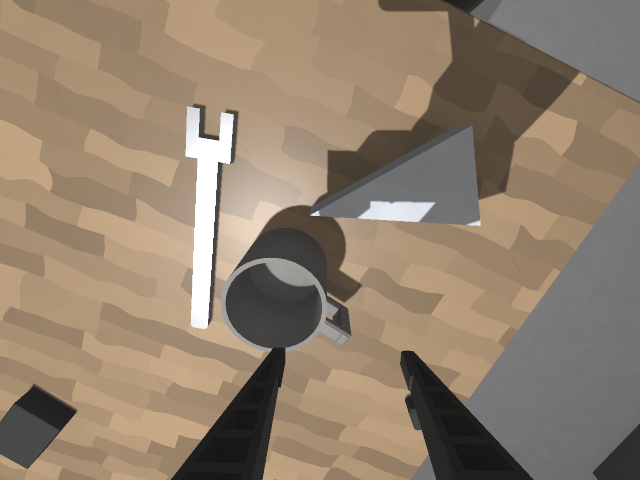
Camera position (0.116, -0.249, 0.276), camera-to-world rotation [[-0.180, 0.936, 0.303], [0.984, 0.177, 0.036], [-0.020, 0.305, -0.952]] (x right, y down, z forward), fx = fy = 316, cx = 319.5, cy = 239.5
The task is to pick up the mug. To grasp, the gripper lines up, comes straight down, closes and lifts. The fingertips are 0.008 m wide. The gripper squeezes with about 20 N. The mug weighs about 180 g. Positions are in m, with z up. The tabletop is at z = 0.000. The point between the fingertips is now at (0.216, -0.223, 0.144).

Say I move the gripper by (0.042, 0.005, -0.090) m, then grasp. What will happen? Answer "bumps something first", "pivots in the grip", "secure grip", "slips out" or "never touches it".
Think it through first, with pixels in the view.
Open fingertips: (297, 325) and (368, 327)
Their height above the table: 0.054 m
Way in: a finger hits the mug at (293, 345).
Answer: bumps something first
